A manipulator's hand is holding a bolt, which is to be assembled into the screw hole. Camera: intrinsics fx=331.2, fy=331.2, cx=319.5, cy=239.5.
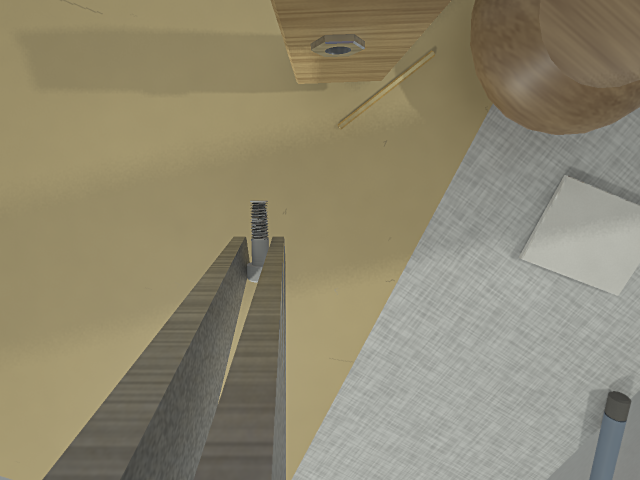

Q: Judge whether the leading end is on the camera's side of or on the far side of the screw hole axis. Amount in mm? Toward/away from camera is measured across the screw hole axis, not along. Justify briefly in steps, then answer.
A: Leading end at (258, 200), screw hole at (338, 50)
Gap along the axis ≈ 40.8 mm
Pushed straight in, it lands at (247, 64)
Its miss has a component of 11.7 px away from the camera
Scale that way ≈ 0.99 px/mm
Offset = 11.7 / 0.99 = 11.8 mm
Final answer: 11.8 mm to the far side

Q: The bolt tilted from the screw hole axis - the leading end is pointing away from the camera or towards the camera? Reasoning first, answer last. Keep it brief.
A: If it were straight, the bolt would be seen about 98° from end-on
It's seen about 92° from end-on
Its rear end leans 98 - 92 = 6° towards the camera, so its leading end points away from the camera
Final answer: away

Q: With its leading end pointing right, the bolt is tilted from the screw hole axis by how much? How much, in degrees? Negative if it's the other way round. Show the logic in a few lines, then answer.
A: Leading end at (258, 200)
20 mm back along its center line: (260, 260)
If it were straight, that would be at (263, 258)
The difference has a component of 2.5 px left
At about 2.95 px/mm, that's 2.5 / 2.95 = 0.8 mm
Its rear end leans asin(0.8 / 20) = 2° that way, so its leading end points right
Final answer: +2

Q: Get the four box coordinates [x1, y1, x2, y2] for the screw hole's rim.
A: [325, 46, 351, 54]

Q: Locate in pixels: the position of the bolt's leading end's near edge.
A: (257, 200)

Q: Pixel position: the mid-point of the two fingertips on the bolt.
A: (261, 250)

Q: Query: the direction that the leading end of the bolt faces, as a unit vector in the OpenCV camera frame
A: [0.00, -0.99, -0.15]

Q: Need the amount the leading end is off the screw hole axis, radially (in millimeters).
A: 28.2
